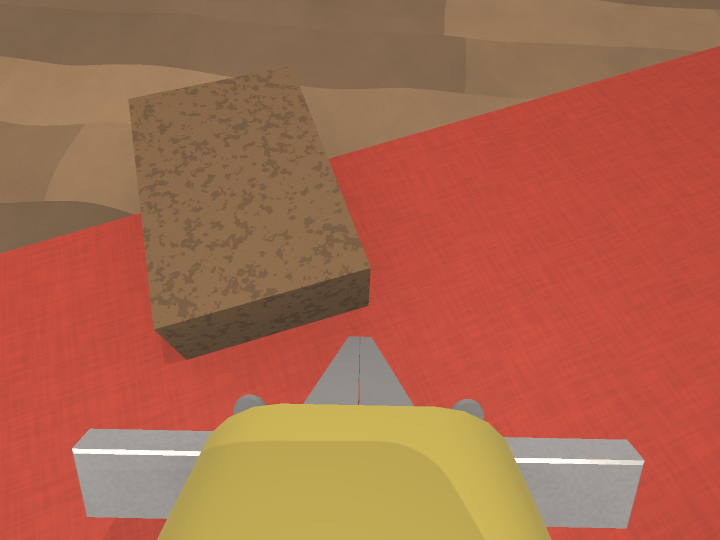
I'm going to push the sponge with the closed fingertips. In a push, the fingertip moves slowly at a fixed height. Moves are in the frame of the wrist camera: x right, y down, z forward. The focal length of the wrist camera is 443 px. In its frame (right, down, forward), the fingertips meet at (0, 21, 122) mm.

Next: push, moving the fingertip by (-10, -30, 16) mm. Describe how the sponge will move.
It slides, and turns counterclockwise by about 10° (seen from above).

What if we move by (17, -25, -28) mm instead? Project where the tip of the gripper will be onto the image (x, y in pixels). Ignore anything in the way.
(440, 252)

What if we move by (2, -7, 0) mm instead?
(367, 319)

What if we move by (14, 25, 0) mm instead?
(409, 439)

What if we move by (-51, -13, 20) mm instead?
(199, 296)
